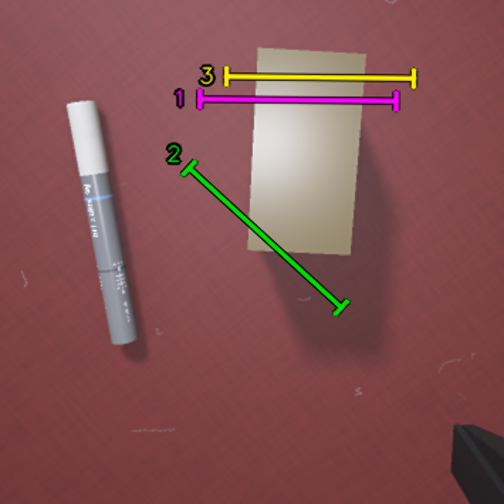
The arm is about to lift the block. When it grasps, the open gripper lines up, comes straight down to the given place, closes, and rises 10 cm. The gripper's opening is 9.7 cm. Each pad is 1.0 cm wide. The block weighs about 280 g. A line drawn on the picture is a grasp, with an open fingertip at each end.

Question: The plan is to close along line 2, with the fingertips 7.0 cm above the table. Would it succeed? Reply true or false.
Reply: false
